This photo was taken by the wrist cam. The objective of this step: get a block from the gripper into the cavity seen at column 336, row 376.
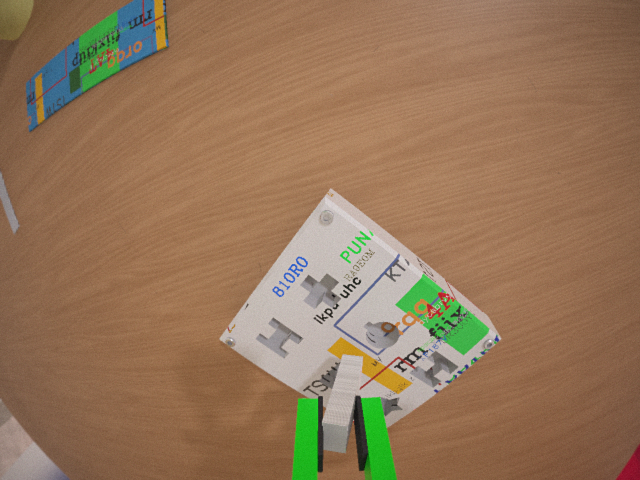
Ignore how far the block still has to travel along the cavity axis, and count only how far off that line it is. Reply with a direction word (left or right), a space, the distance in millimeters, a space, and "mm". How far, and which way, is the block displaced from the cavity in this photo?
right 6.6 mm
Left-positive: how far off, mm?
-6.6 mm
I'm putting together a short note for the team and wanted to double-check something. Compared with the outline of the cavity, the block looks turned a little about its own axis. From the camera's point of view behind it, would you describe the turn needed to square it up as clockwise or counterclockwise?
Clockwise
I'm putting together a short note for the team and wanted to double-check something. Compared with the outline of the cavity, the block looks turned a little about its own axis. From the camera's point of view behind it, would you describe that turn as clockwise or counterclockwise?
Counterclockwise
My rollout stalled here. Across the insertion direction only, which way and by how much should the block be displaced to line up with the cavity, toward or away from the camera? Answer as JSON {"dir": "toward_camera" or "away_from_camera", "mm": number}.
{"dir": "away_from_camera", "mm": 16.6}
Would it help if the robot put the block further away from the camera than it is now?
Yes
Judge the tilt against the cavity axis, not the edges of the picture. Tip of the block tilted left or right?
Right
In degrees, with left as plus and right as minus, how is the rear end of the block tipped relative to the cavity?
+6°
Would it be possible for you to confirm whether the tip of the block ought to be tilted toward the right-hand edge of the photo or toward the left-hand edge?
It ought to be tilted toward the left-hand edge.
